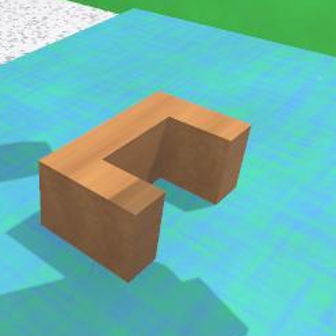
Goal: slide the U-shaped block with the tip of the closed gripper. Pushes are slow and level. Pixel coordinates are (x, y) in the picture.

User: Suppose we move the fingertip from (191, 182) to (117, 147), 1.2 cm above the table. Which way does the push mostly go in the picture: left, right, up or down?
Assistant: left

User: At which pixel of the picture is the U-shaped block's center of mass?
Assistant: (136, 170)

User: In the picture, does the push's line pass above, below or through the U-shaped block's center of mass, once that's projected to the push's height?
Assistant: Above it

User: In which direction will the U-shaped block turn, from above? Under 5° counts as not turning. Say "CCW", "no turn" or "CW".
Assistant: CCW
